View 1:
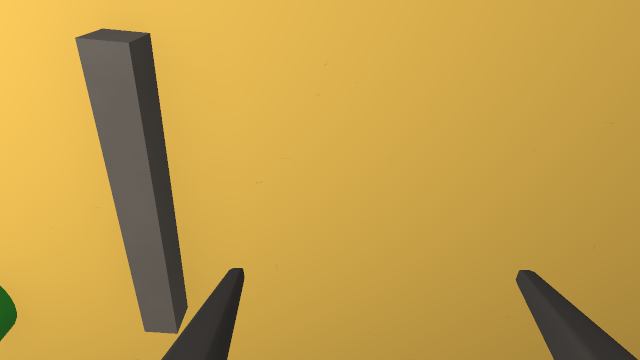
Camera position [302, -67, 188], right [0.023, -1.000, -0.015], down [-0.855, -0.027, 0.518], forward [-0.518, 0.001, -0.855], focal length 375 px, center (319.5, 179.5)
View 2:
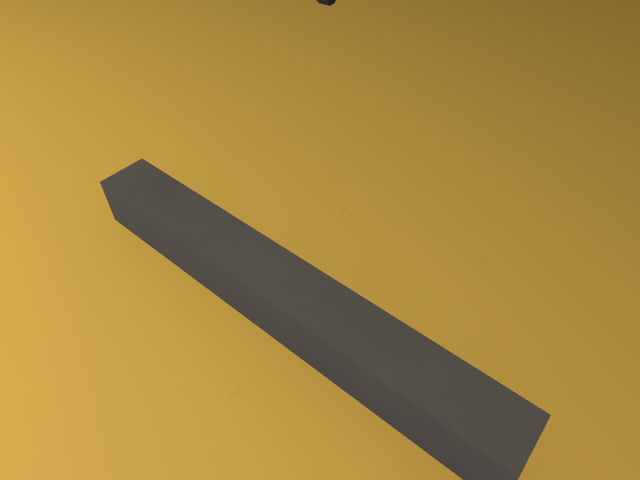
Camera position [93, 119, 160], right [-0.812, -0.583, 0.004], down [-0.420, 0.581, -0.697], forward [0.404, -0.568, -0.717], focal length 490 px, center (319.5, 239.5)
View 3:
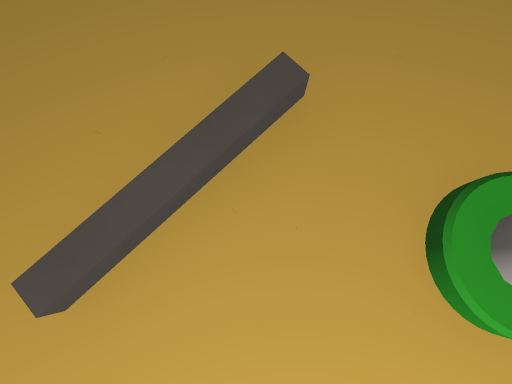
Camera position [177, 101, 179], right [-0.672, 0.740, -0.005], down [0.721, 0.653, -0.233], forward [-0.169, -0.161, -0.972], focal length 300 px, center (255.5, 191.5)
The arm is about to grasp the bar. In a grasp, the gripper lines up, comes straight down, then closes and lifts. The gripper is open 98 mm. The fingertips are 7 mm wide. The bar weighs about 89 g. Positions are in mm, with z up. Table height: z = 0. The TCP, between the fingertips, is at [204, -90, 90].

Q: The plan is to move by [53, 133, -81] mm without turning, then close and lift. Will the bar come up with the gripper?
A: Yes

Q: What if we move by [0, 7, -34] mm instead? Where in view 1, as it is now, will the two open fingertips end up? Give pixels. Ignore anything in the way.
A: [242, 215] and [466, 216]

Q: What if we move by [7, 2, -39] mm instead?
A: [255, 196] and [479, 197]

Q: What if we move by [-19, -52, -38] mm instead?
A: [370, 247] and [579, 249]

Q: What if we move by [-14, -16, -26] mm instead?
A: [293, 254] and [517, 256]

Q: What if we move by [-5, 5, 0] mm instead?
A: [231, 282] and [499, 284]

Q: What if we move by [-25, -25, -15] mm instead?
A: [312, 291] and [543, 293]
